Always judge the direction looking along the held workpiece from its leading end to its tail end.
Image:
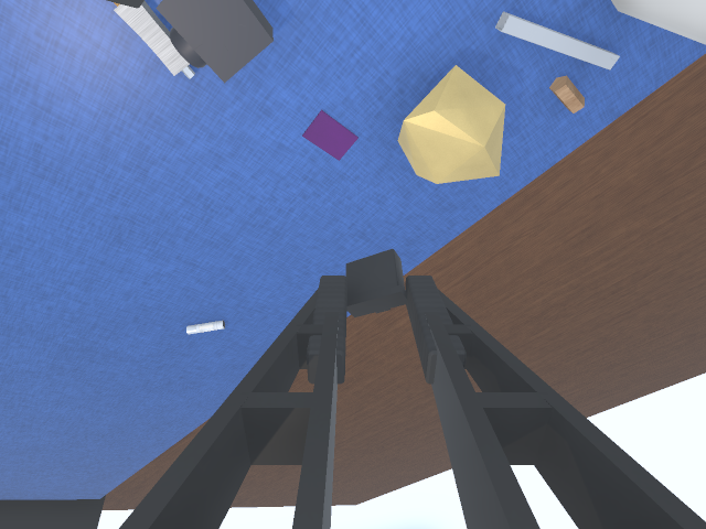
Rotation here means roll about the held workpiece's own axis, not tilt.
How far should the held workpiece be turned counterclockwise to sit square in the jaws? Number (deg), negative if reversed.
+27

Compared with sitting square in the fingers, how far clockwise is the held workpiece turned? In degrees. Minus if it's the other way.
+27

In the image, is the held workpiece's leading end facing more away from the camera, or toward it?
Away
